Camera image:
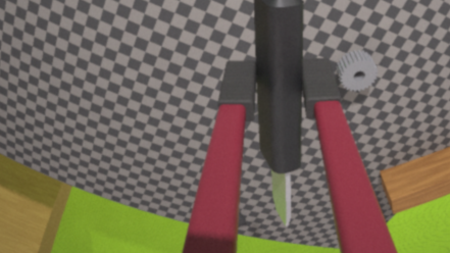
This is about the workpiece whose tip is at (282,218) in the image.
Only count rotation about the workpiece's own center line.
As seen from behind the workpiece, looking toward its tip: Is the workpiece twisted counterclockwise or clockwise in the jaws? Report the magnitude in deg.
21° counterclockwise
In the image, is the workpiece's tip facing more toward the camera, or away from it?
Away
